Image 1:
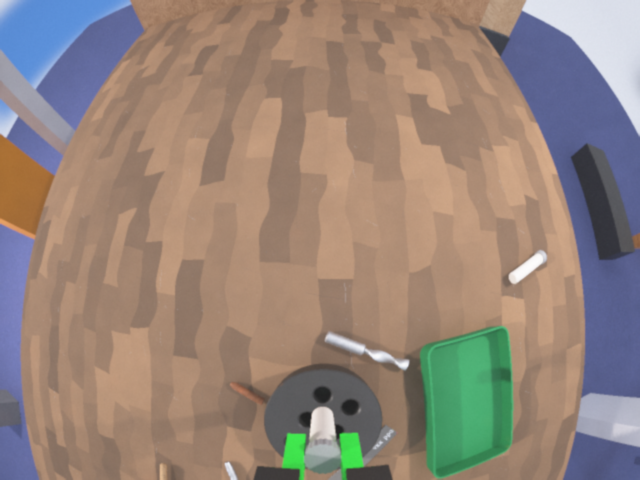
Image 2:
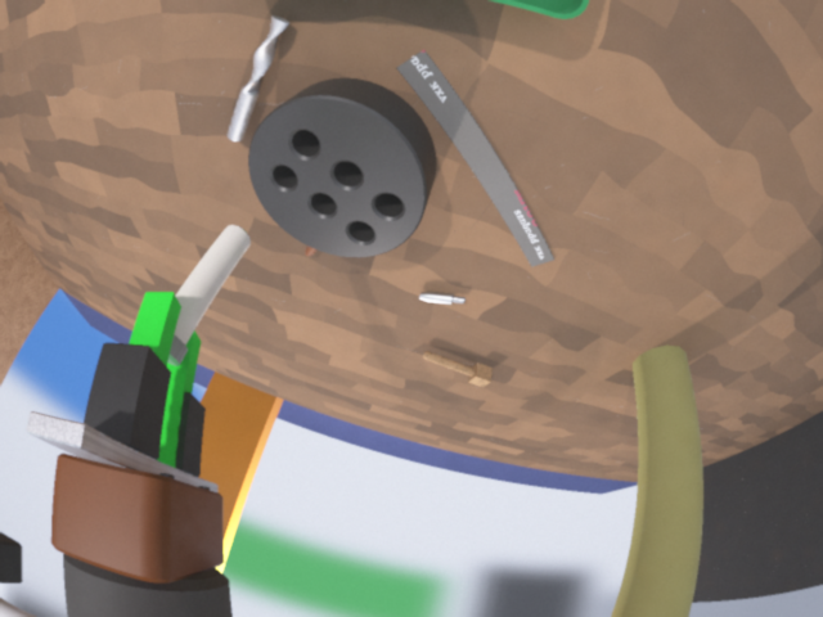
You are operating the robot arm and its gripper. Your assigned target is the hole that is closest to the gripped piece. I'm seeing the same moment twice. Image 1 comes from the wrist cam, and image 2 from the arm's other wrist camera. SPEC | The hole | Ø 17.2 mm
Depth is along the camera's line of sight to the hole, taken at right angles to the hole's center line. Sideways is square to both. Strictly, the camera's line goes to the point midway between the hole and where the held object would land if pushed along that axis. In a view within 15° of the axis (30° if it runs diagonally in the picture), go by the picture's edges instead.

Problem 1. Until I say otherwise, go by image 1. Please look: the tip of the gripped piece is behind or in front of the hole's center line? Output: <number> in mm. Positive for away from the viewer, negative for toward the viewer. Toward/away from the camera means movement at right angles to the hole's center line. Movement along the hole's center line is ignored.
1.4

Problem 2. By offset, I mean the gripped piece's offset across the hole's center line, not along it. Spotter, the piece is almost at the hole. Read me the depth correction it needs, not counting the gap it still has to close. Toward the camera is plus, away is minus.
+1.4 mm
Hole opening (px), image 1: (322, 395)
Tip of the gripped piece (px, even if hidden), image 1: (322, 415)
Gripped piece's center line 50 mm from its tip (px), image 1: (322, 442)
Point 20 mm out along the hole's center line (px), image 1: (322, 401)
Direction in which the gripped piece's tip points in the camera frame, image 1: [0.02, 0.31, 0.95]
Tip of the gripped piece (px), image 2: (238, 235)
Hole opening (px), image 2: (283, 178)
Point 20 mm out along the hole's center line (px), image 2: (267, 196)
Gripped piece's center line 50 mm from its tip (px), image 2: (184, 312)
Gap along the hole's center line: 53.8 mm
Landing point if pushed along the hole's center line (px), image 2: (285, 178)
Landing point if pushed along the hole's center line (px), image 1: (322, 397)
